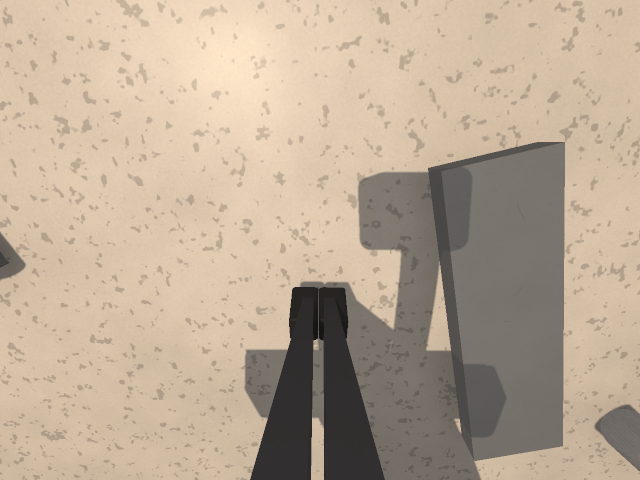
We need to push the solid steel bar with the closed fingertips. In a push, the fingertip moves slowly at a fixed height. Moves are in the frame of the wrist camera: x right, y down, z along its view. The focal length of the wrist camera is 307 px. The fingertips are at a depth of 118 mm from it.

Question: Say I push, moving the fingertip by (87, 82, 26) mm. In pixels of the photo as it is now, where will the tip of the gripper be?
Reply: (503, 460)

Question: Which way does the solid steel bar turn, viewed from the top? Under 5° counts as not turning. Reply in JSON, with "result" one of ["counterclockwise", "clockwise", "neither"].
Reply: {"result": "counterclockwise"}
